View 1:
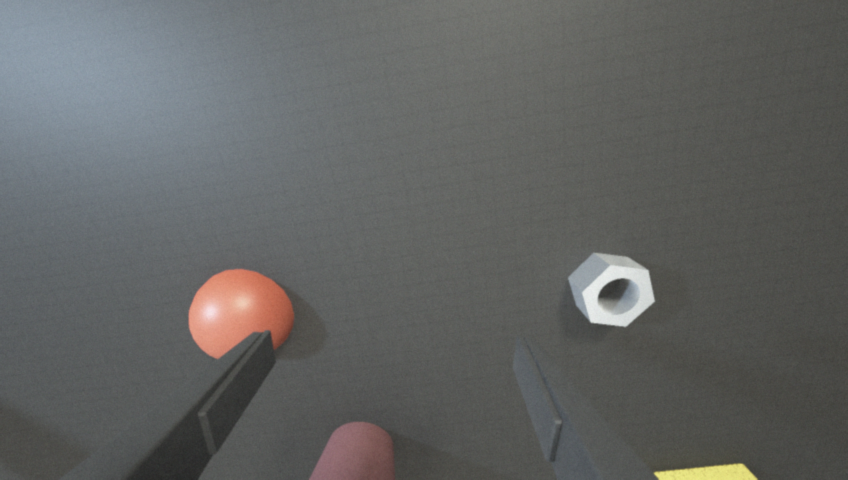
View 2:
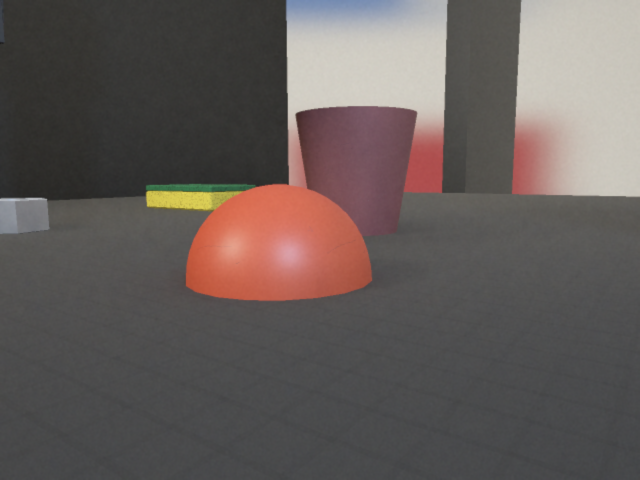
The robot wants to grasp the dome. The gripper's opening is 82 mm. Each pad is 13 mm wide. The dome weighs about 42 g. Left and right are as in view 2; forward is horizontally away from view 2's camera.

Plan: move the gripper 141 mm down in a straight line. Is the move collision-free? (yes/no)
no
